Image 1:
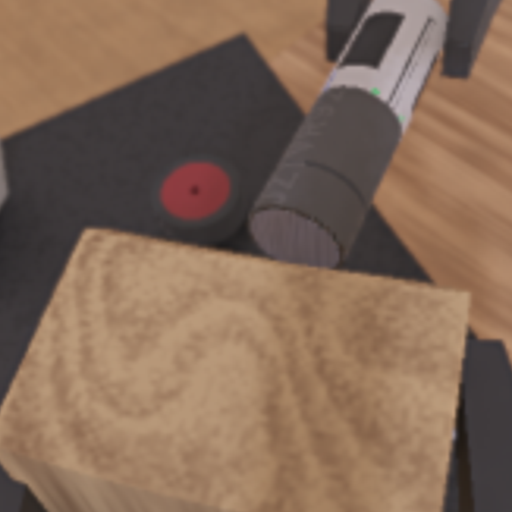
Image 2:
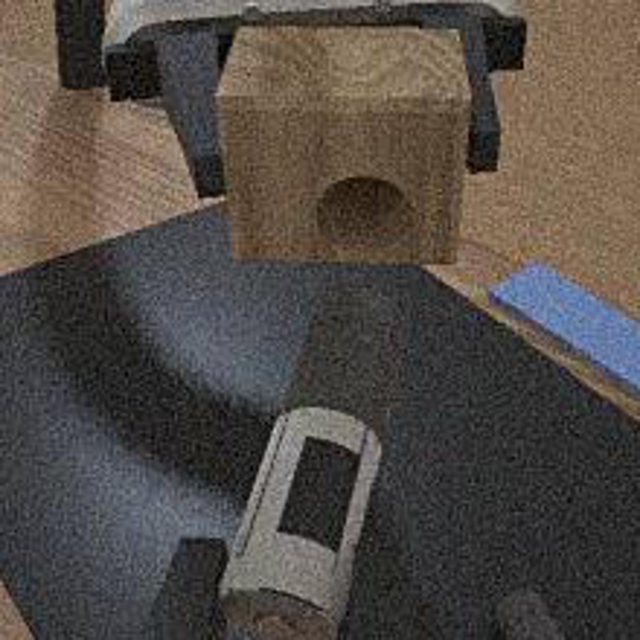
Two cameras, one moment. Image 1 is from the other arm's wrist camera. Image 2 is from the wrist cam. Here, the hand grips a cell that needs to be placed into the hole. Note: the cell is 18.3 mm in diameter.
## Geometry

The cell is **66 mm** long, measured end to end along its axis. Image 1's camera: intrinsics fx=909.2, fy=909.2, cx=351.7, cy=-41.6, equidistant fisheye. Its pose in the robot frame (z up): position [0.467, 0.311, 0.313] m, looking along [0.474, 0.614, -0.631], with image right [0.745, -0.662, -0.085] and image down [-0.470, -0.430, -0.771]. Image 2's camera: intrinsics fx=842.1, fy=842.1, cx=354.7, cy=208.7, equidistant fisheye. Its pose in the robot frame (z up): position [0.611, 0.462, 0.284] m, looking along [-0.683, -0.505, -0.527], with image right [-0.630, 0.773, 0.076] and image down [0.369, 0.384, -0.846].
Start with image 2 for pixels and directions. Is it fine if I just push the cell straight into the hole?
No. Tilt the cell's back end 10° right, pivoting on its tip. Move the cell 5.0 mm towards the camera. Then slide it straight in.
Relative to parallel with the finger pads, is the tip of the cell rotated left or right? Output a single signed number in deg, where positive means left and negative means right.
-10
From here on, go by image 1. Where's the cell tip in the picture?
(294, 242)
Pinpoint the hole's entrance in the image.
(257, 351)
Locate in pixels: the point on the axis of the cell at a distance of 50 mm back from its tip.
(388, 62)
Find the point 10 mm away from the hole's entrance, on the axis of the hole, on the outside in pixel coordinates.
(272, 299)
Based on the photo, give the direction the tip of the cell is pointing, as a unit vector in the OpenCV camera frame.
[-0.35, 0.54, -0.76]
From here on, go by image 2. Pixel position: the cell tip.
(362, 315)
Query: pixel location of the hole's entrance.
(363, 215)
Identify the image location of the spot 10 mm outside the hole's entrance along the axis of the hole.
(363, 245)
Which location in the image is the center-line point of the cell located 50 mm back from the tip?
(300, 535)
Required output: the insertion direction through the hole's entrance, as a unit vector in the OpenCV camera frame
[0.02, -0.60, 0.80]
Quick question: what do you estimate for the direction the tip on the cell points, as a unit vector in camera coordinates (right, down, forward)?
[0.19, -0.58, 0.79]
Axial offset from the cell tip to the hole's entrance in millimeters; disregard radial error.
25.4 mm
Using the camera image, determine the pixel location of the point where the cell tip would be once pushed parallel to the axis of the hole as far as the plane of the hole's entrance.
(364, 233)
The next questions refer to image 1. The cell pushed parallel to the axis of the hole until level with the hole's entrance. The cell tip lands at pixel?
(258, 366)
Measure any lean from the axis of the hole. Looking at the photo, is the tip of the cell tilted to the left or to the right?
To the left.
